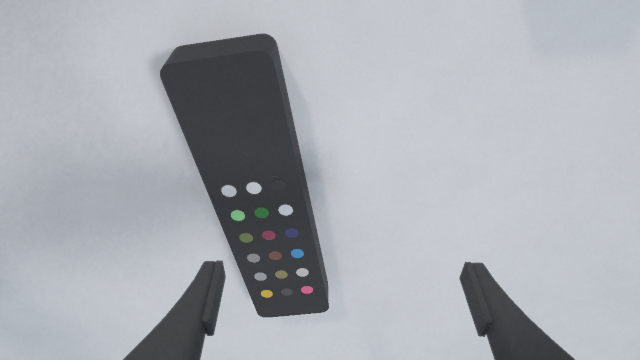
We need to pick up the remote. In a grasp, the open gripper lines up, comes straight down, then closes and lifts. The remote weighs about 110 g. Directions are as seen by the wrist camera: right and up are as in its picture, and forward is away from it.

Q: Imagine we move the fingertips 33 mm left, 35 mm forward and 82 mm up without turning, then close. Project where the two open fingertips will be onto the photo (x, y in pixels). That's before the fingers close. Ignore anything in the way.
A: (160, 37) and (347, 40)

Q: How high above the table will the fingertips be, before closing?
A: 7 mm

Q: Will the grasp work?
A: No

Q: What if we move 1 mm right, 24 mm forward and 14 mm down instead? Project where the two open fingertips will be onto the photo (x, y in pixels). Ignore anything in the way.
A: (241, 293) and (442, 293)

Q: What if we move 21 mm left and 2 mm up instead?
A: (154, 260) and (392, 261)

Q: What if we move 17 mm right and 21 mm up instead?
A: (280, 198) and (517, 200)

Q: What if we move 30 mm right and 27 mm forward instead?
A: (321, 253) and (517, 254)

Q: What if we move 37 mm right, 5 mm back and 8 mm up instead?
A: (347, 245) and (592, 246)

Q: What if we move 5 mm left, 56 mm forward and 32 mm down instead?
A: (241, 314) and (407, 315)
